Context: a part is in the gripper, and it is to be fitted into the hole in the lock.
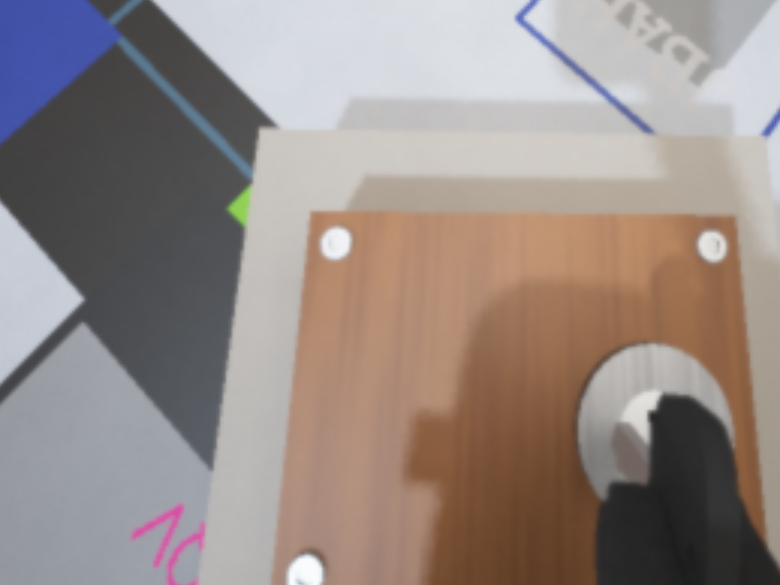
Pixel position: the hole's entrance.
(656, 433)
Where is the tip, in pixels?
(619, 440)
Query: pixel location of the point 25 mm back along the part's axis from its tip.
(654, 492)
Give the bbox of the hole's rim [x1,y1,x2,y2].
[647, 410, 665, 456]
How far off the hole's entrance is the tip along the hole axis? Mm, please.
Hard to tell from nearly end-on: about 0 to 11 mm. A side view would help.
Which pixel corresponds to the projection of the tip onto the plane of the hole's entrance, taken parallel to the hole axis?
(611, 431)
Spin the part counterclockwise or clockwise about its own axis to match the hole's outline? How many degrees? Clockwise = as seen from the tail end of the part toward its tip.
counterclockwise, 6.0 deg
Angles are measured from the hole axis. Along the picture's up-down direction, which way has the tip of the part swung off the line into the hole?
Upward
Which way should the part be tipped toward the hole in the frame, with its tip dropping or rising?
dropping
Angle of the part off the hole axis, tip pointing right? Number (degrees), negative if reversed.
-0.5
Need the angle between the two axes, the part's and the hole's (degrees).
3.9 deg
